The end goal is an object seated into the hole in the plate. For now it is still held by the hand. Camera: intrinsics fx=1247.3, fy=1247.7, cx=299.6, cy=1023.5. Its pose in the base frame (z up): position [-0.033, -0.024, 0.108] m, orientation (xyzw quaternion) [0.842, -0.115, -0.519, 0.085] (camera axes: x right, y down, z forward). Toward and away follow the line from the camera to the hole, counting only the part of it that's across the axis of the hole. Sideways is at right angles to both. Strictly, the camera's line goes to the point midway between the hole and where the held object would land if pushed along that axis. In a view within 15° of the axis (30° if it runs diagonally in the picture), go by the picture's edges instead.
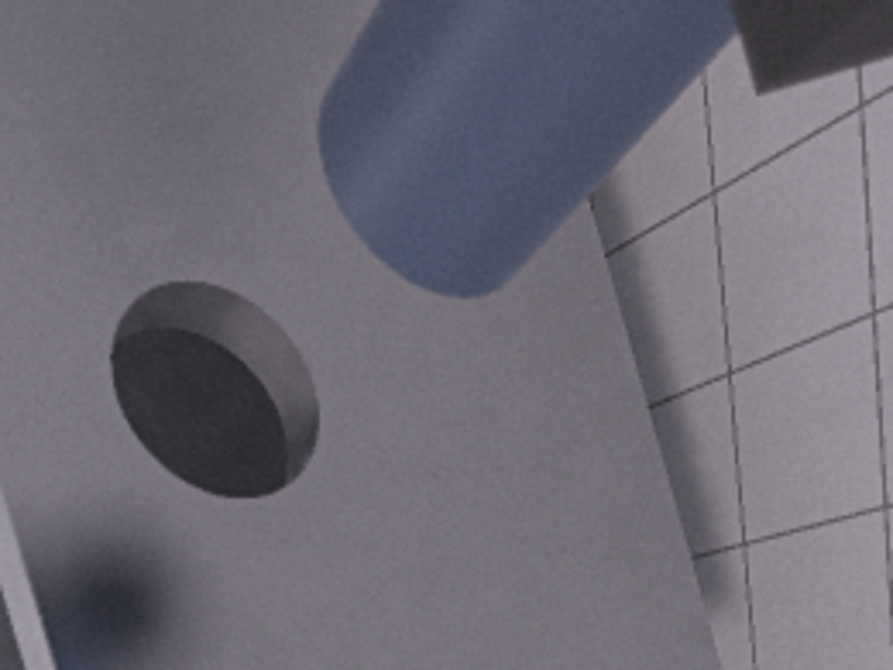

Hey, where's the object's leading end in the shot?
(430, 176)

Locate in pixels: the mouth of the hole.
(219, 390)

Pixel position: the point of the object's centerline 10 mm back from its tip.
(537, 30)

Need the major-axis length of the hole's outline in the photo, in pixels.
240 px

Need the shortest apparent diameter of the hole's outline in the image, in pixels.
181 px

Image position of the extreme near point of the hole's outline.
(164, 467)

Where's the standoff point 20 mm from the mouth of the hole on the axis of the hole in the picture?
(339, 210)

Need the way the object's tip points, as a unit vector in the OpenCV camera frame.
[-0.44, 0.11, 0.89]

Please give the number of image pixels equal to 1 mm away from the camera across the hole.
10.7

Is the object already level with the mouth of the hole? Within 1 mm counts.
No

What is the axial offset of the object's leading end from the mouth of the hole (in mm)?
29 mm

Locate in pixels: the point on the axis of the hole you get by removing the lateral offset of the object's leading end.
(411, 103)

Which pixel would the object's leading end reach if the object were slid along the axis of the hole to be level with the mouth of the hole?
(233, 443)

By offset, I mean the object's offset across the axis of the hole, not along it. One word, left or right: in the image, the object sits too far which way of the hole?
right

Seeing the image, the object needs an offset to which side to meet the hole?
The left

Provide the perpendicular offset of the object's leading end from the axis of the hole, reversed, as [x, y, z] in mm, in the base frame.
[0.0, 4.2, -0.1]

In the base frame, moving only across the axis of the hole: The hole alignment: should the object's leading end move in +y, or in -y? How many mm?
+y, 4 mm

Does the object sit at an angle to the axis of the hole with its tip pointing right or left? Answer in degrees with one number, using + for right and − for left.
0

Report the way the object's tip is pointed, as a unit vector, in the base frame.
[-1.00, 0.00, 0.00]
